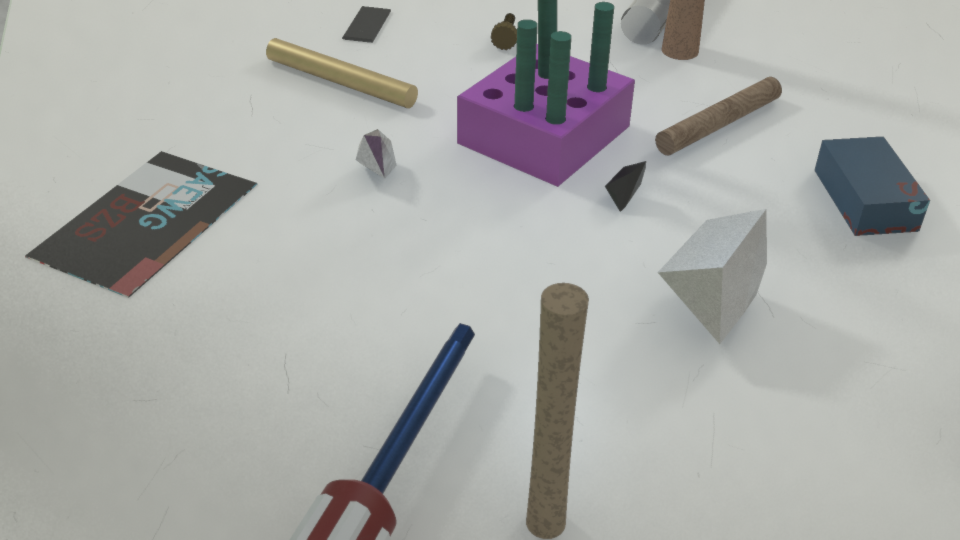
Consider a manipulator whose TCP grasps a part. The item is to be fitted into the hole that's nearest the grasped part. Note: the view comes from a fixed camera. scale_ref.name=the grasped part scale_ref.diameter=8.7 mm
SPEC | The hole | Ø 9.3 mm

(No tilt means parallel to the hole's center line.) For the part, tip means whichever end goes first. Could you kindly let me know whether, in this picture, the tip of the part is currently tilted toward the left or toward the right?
The tip is tilted toward the right.
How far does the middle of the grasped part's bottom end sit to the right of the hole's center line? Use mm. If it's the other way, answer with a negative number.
1
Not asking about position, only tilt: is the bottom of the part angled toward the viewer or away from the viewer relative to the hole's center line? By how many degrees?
away, 0.8 degrees
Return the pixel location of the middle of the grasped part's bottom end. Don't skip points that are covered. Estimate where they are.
(547, 74)
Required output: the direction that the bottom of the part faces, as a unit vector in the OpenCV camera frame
[0.04, 0.75, 0.66]
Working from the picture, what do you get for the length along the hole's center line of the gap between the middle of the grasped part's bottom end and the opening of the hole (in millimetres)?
8 mm
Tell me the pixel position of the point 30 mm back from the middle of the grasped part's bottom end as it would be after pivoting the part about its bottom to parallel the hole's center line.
(551, 13)
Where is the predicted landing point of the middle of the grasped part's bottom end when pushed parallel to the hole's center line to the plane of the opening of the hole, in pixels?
(546, 90)
